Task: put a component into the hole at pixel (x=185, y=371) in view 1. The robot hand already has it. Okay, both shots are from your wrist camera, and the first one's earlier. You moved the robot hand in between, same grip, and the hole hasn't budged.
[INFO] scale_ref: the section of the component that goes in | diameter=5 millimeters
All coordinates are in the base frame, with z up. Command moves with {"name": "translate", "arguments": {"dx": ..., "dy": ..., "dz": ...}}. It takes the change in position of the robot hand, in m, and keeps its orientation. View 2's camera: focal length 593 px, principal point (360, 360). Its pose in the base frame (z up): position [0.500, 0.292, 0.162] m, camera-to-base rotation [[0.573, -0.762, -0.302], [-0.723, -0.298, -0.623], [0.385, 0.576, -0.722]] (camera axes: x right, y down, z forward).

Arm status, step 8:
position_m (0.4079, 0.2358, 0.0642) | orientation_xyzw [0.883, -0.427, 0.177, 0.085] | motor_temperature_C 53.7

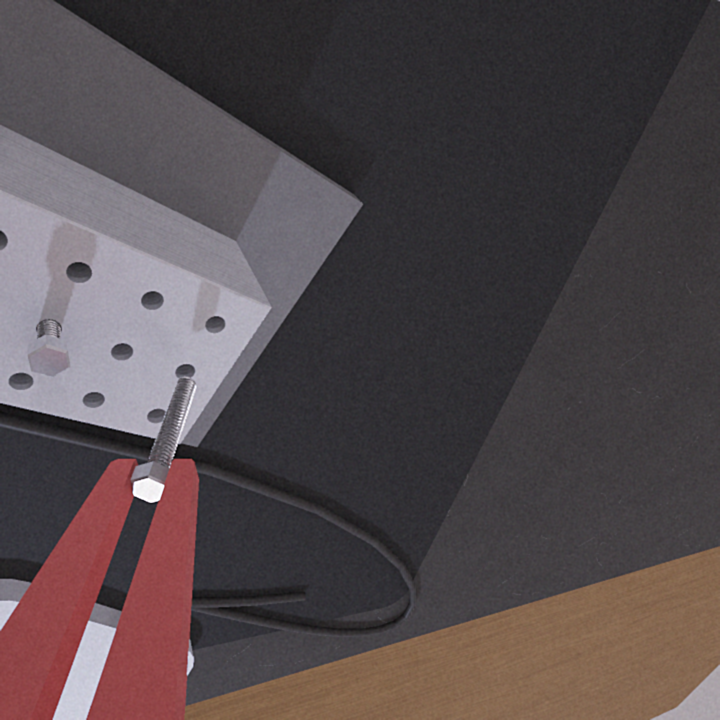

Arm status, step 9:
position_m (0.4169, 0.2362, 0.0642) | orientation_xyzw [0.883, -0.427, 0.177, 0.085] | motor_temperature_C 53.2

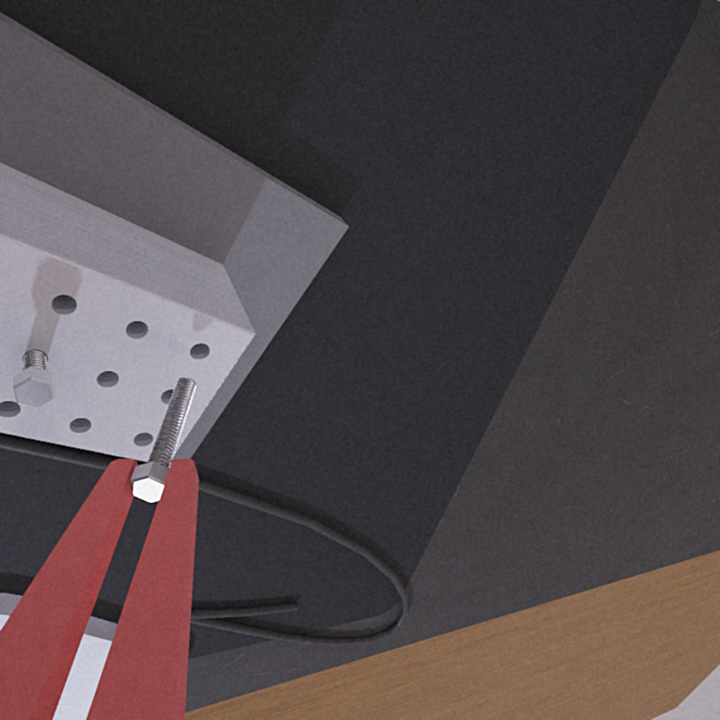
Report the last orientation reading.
[0.883, -0.427, 0.177, 0.085]
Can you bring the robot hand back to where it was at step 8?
{"name": "translate", "arguments": {"dx": -0.0090, "dy": -0.0004, "dz": 0.0000}}
